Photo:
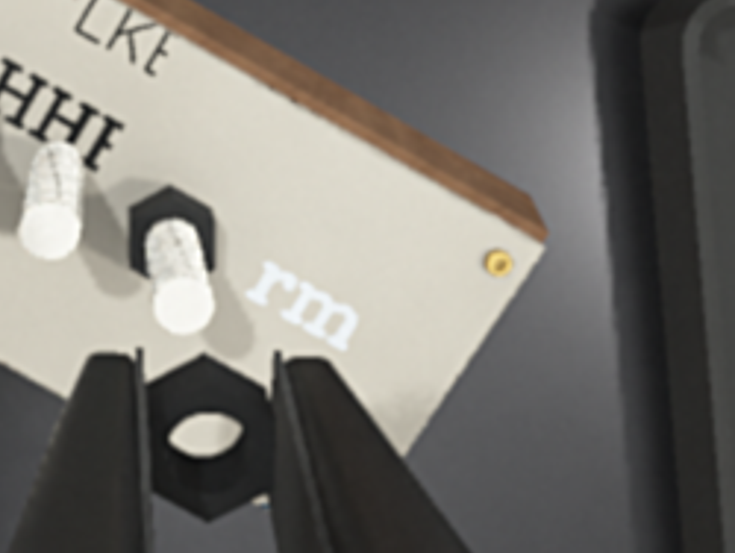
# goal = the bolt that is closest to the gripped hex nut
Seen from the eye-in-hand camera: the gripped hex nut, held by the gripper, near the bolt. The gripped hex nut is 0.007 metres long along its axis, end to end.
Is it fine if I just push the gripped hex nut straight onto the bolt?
Yes. It's lined up and straight, so guide it straight on.
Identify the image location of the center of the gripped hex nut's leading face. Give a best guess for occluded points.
(202, 417)
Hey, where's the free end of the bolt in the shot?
(183, 306)
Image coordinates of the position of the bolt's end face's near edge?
(178, 278)
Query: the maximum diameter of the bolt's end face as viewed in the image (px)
60 px
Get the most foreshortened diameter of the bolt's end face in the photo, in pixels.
56 px
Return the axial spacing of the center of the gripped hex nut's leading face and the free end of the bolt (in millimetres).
27.2 mm
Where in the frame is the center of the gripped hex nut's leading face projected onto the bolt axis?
(202, 418)
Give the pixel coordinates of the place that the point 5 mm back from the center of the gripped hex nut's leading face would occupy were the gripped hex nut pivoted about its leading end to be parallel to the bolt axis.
(207, 444)
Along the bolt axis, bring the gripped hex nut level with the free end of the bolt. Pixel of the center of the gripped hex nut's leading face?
(183, 306)
